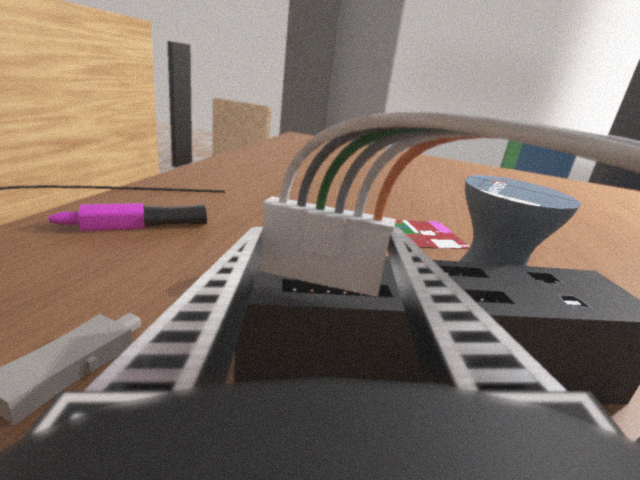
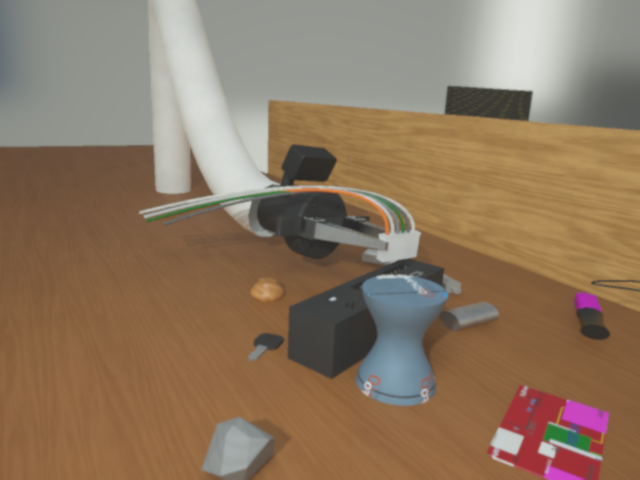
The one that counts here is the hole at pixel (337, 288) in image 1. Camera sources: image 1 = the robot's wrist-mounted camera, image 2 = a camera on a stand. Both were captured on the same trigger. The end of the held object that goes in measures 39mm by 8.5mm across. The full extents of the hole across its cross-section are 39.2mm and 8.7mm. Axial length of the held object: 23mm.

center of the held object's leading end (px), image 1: [319, 278]
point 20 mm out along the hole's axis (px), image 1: [345, 236]
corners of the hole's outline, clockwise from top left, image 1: [281, 278], [387, 284], [394, 297], [281, 291]
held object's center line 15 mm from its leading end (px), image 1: [325, 236]
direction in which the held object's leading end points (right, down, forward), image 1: [-0.13, 0.93, 0.34]
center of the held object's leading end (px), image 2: [396, 258]
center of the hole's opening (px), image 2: [397, 268]
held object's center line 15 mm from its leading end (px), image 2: [398, 242]
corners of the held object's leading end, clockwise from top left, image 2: [376, 259], [409, 253], [416, 257], [382, 262]
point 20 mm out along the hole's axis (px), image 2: [399, 247]
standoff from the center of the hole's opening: 7 mm
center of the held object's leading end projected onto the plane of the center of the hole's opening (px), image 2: [395, 265]
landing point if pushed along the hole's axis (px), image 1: [317, 296]
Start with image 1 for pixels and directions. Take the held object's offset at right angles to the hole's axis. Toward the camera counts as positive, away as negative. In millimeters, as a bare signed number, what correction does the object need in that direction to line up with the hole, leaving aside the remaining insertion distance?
-7
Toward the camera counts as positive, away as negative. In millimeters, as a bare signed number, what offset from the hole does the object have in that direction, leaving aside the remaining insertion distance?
7
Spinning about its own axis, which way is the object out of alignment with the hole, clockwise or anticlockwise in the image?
It's out clockwise.
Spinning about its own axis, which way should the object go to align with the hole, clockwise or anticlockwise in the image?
It should go anticlockwise.
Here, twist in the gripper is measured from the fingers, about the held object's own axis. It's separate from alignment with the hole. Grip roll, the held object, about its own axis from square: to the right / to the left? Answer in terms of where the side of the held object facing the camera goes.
left
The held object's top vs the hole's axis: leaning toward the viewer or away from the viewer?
away
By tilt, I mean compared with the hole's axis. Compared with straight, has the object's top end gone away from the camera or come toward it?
Away
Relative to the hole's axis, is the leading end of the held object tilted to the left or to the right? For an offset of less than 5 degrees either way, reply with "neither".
neither
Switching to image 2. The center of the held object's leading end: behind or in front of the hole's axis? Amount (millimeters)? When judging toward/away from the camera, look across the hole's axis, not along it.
10 mm behind
